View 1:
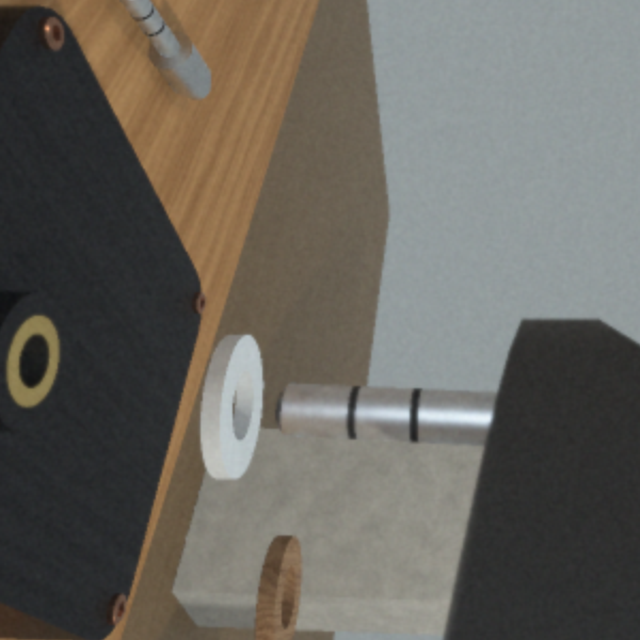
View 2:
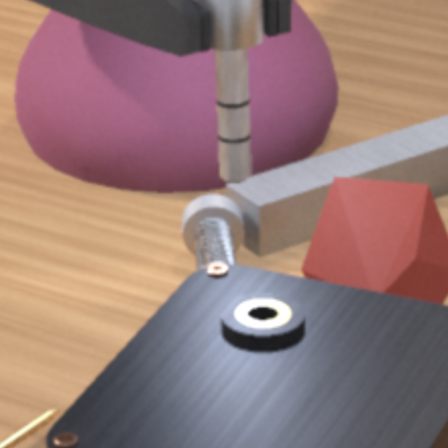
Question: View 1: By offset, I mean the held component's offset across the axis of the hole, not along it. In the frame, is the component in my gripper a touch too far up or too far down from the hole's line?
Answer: down
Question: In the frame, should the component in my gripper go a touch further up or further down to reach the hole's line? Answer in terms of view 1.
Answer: up
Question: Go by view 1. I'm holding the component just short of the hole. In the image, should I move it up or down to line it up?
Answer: up
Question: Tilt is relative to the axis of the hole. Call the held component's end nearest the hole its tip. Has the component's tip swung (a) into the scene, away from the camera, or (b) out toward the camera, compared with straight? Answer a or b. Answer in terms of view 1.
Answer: a
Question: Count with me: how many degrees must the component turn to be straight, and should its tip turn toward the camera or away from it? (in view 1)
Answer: 1.9 degrees, toward the camera.
